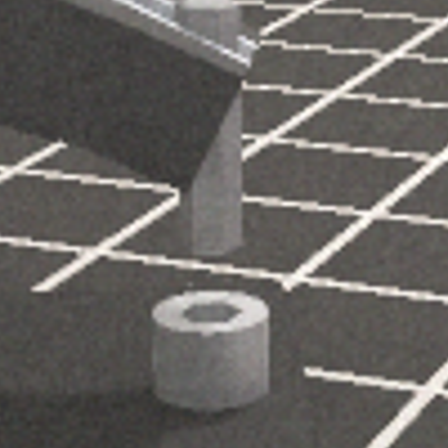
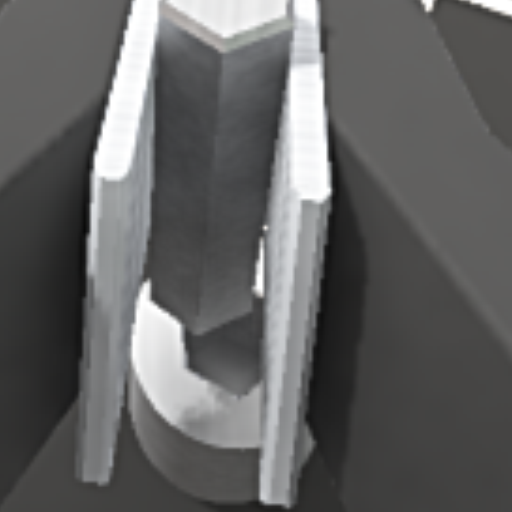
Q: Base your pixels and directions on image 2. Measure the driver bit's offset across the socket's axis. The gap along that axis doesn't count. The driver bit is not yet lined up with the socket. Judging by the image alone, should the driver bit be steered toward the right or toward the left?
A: Toward the right
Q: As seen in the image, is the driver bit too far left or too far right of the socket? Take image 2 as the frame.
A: Too far left
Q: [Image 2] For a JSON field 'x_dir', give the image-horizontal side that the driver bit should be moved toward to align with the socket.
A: right
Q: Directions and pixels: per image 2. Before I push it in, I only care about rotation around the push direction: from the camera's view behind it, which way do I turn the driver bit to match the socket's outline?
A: Counterclockwise
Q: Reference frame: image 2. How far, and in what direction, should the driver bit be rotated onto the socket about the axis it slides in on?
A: 9 degrees counterclockwise
